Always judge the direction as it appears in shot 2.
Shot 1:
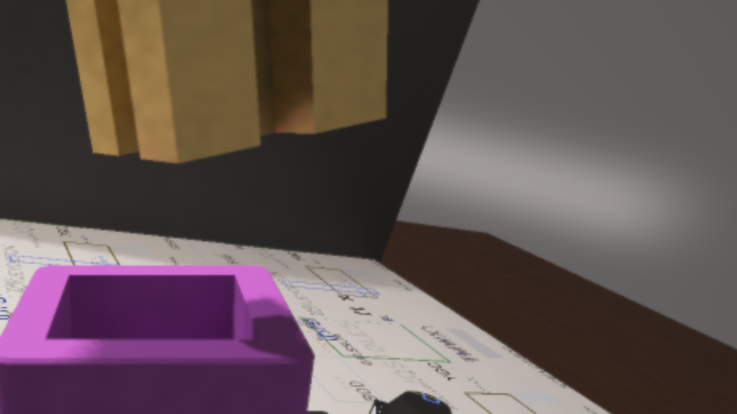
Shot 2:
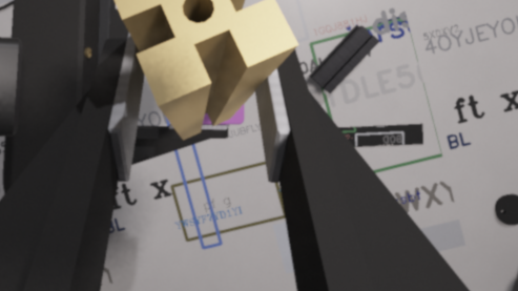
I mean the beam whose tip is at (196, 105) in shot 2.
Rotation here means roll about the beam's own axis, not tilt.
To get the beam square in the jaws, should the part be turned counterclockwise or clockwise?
clockwise
